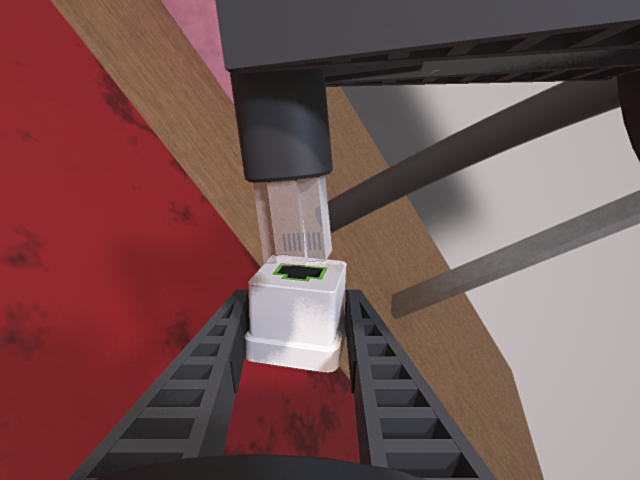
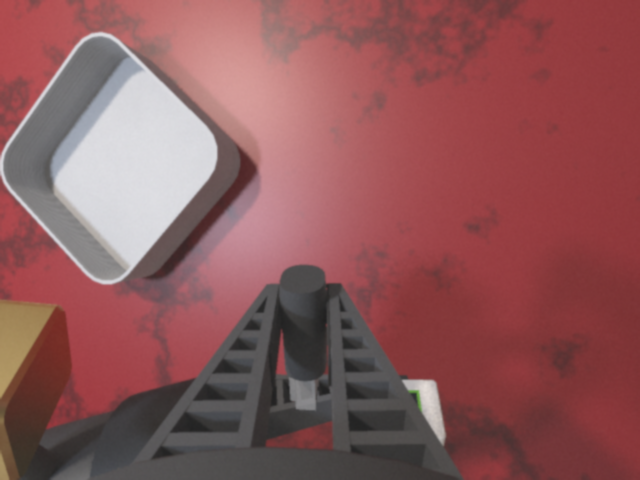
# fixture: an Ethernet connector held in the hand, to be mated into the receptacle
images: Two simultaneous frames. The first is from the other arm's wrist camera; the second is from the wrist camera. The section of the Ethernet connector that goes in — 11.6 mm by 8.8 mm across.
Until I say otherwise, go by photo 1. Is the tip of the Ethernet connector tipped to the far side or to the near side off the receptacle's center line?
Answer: near side
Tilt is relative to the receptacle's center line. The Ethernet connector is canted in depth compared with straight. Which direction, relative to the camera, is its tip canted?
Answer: Toward the camera
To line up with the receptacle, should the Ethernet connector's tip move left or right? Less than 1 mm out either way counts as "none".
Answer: none
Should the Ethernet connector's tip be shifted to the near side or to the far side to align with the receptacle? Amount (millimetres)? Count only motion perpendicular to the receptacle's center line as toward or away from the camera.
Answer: 37 mm to the far side
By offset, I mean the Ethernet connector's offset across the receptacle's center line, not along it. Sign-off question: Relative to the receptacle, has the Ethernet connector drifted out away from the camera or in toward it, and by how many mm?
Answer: In toward the camera, 37 mm
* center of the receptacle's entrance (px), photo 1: [300, 271]
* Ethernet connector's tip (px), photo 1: [298, 257]
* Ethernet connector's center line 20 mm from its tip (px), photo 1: [286, 148]
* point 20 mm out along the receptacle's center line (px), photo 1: [301, 202]
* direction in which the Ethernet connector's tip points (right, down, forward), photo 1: [0.10, 0.97, 0.24]
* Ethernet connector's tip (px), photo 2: [307, 396]
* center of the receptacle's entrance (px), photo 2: [409, 406]
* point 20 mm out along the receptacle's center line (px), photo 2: [411, 374]
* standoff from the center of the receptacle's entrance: 18 mm
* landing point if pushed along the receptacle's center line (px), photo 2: [312, 424]
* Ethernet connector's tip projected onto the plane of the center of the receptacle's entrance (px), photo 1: [297, 340]
